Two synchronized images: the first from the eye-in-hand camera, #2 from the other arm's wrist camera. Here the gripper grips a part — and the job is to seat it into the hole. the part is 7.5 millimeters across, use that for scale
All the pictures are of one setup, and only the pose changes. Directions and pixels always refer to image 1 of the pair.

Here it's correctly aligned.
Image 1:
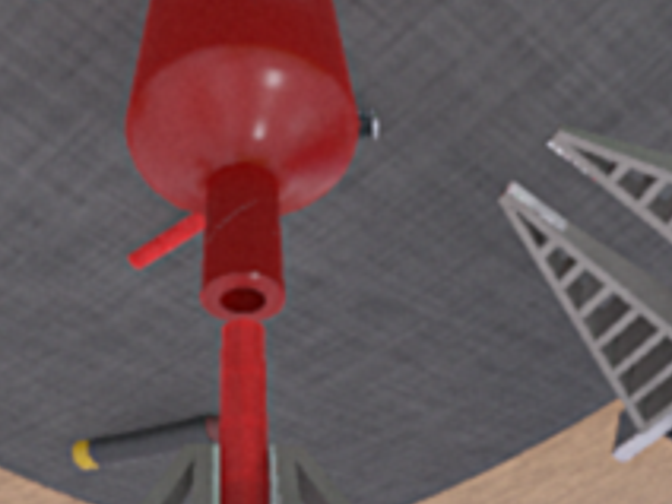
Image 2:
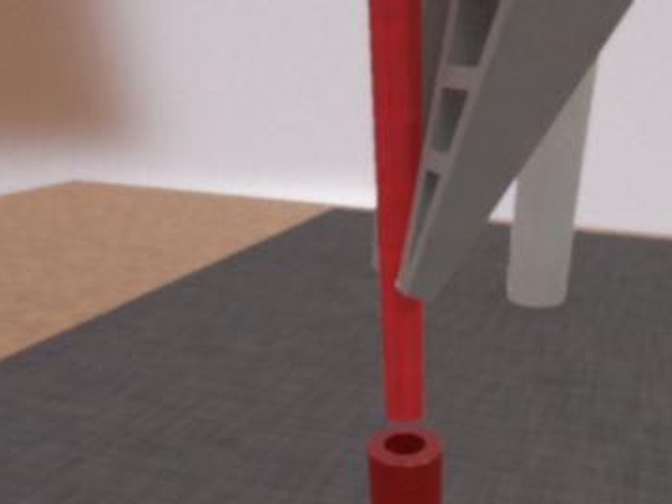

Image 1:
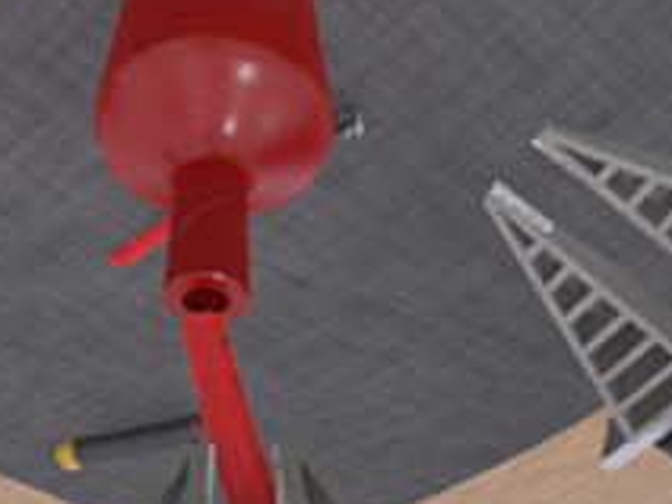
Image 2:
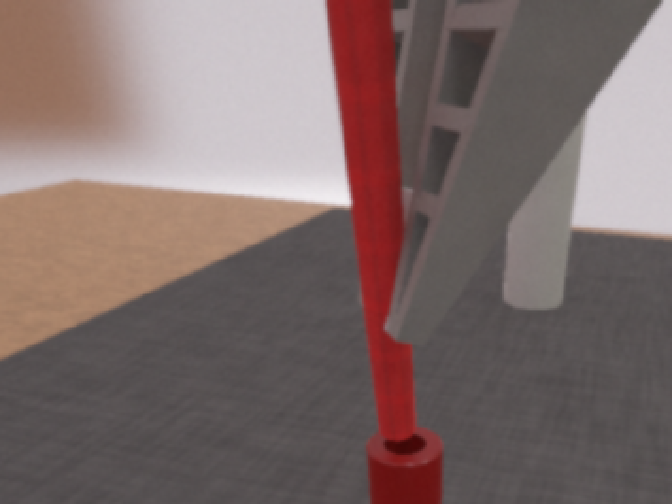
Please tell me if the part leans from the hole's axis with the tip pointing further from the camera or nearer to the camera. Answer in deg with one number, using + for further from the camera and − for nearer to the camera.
-7.6
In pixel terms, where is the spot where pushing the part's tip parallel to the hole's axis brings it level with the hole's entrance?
(202, 305)

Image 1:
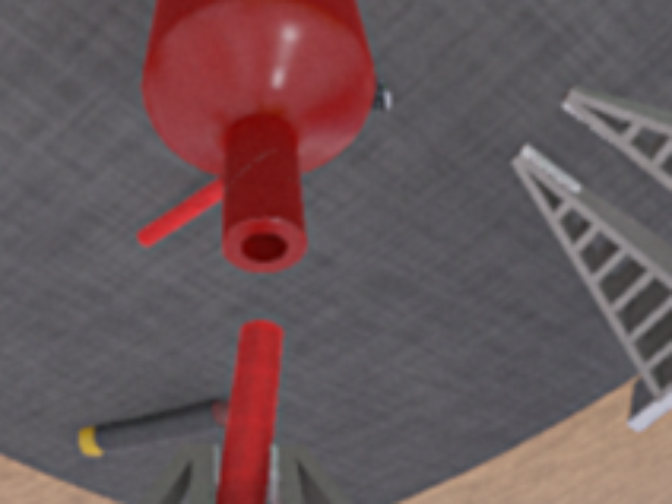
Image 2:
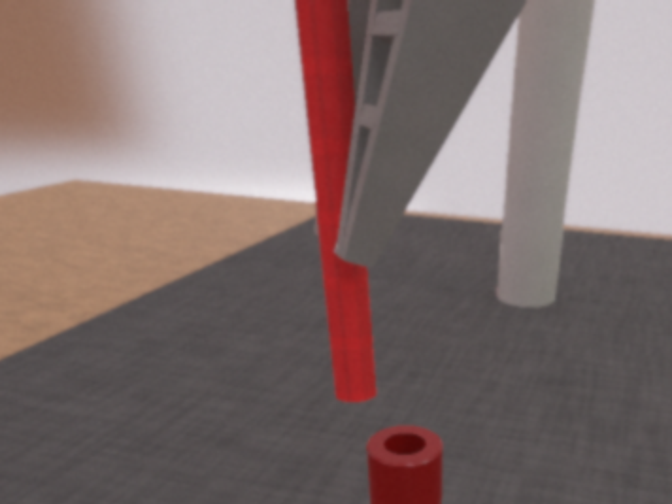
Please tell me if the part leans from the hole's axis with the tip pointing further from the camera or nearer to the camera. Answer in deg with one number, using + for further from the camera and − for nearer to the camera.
1.1
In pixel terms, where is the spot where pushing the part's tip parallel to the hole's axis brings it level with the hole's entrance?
(260, 279)

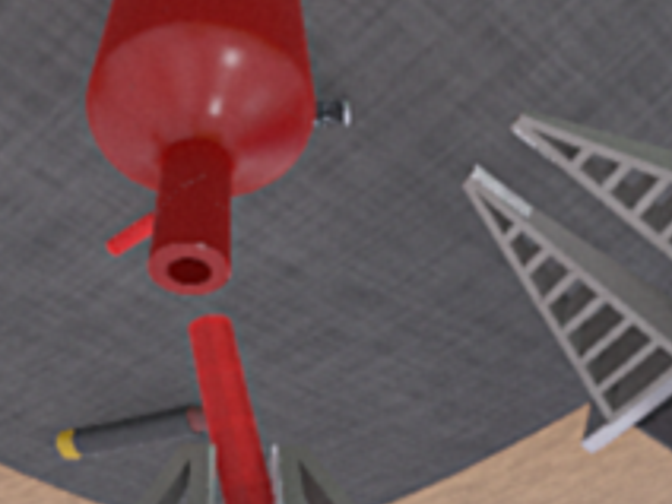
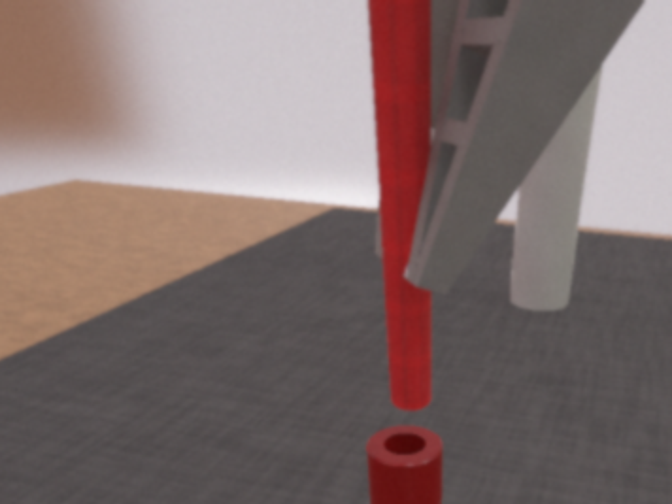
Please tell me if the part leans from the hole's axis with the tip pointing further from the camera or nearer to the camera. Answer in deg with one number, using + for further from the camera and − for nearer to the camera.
-4.7
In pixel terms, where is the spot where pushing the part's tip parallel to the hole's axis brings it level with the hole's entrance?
(211, 272)
